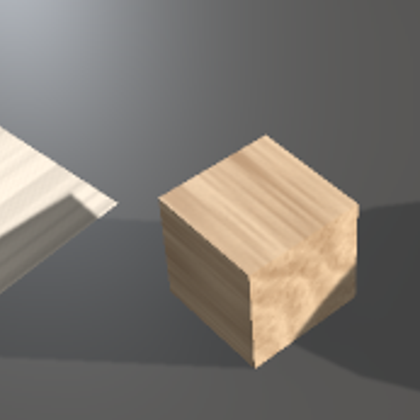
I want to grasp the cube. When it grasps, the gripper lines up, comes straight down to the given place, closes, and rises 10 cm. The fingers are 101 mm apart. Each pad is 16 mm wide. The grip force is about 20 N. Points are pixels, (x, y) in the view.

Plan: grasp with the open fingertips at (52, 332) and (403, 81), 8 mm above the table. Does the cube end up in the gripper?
No.
